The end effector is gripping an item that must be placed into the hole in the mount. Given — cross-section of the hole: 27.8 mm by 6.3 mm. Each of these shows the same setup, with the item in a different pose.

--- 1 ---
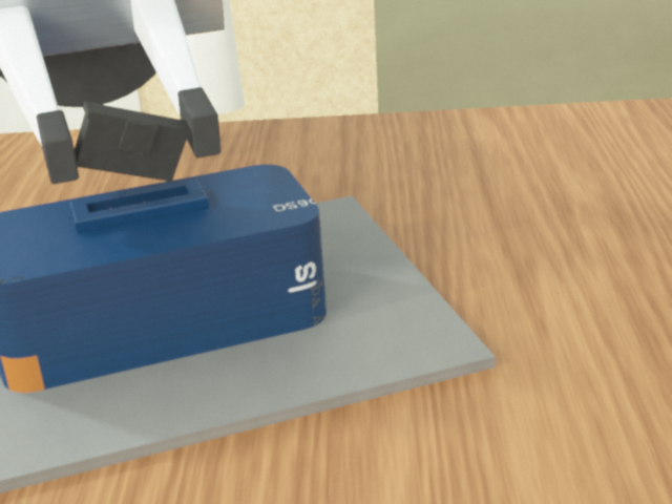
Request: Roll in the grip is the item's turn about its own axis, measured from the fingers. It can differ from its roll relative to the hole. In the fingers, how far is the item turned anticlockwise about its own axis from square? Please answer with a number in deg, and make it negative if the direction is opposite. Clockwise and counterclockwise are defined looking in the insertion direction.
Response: 1
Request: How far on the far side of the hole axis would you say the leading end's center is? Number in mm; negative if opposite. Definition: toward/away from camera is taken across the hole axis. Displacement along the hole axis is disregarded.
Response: 0.9
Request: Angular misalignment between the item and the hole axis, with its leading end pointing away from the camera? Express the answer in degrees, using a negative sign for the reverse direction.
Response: 7
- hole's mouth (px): (138,198)
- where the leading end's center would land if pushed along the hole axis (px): (127,199)
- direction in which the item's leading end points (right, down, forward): [-0.37, 0.82, 0.44]

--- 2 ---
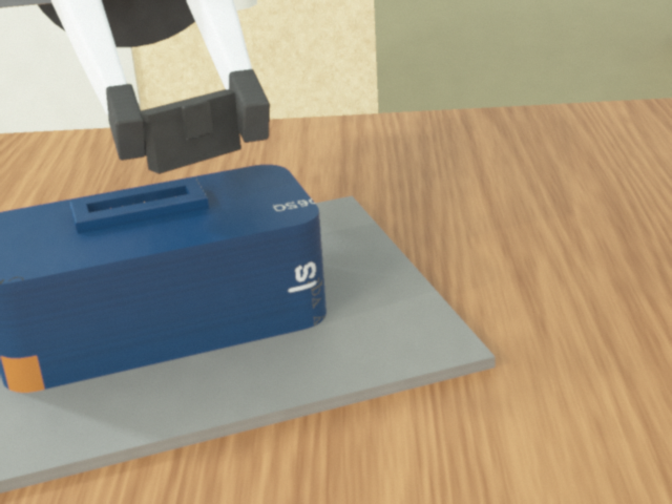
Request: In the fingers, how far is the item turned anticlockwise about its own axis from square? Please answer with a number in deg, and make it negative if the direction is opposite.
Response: 21
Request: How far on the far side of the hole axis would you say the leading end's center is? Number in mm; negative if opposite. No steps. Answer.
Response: 2.1
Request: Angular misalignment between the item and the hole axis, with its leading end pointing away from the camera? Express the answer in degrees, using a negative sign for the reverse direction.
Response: -5
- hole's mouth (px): (138,198)
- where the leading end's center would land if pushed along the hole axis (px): (199,187)
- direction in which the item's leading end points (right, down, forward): [0.07, 0.92, 0.39]

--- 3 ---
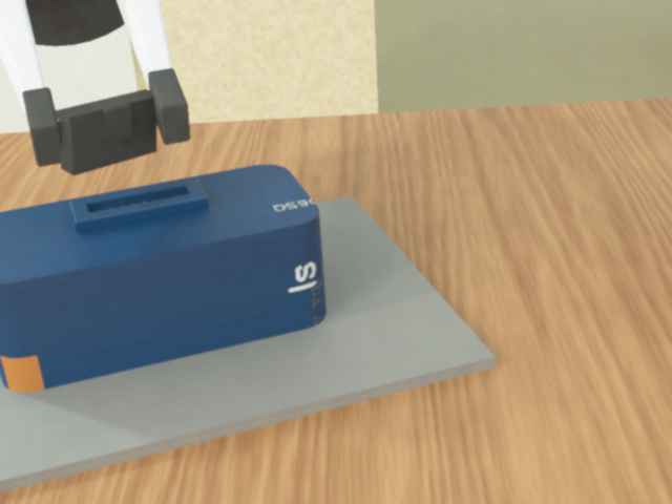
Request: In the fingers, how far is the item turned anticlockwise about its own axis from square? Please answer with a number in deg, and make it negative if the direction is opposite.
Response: 28
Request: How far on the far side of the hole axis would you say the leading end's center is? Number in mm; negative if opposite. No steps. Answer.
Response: -0.2
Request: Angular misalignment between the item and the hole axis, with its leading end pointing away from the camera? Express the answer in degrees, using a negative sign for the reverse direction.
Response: 3
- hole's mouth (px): (138,198)
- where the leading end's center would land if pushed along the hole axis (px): (117,202)
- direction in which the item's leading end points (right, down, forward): [-0.09, 0.87, 0.48]

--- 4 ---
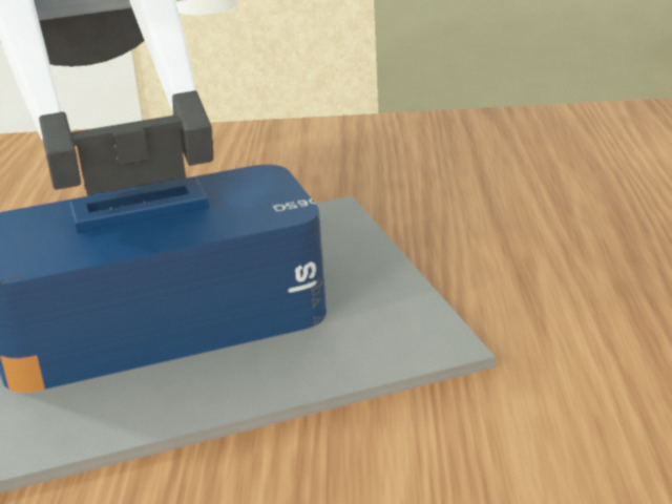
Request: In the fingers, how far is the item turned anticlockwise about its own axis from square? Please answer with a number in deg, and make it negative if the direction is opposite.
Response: 0
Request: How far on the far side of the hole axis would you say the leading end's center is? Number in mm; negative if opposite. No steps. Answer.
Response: 0.0
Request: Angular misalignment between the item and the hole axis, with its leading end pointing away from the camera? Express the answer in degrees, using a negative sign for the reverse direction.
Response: 0
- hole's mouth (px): (138,198)
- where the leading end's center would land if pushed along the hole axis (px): (138,198)
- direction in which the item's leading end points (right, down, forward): [0.06, 0.88, 0.47]

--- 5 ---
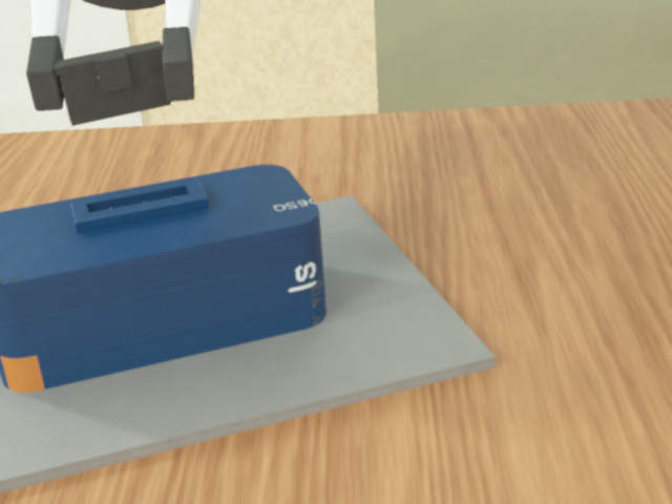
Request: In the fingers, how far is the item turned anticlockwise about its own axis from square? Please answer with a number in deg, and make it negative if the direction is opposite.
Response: 13
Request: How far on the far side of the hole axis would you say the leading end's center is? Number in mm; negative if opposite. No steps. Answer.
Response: 7.4
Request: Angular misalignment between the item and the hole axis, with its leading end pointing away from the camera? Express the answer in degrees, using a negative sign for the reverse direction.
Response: 2
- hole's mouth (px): (138,198)
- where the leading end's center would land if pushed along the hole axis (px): (133,188)
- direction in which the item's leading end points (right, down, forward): [0.09, 0.86, 0.50]

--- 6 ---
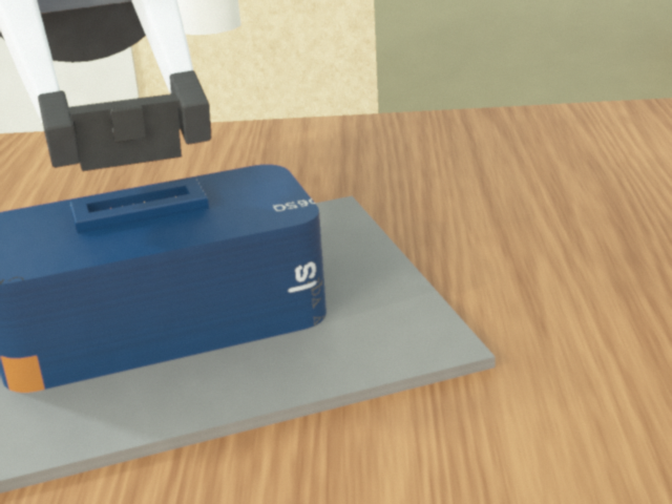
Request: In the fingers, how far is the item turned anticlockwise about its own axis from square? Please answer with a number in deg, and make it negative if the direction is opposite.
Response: 0
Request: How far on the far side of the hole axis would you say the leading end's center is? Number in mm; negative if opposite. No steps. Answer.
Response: 2.1
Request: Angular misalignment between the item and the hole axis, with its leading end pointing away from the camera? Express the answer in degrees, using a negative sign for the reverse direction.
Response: 2
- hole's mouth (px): (138,198)
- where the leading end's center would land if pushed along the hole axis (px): (136,195)
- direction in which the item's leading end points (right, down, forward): [0.01, 0.87, 0.49]
